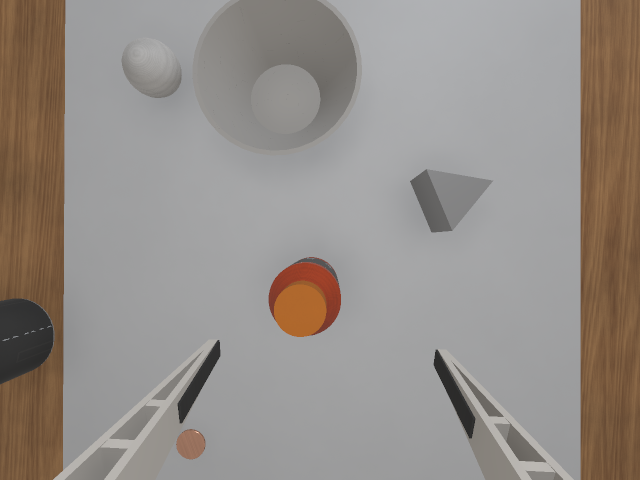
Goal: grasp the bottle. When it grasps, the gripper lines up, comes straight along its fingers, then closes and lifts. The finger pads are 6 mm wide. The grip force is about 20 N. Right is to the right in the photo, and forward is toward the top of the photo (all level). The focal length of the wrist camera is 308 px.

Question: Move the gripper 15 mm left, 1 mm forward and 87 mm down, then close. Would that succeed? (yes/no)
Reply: yes

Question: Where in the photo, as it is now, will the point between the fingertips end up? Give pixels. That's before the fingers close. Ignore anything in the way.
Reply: (302, 298)

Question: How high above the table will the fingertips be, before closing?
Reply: 79 mm

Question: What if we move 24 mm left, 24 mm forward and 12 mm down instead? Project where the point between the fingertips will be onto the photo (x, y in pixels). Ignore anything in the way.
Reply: (262, 274)

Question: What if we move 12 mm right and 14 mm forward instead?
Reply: (363, 310)
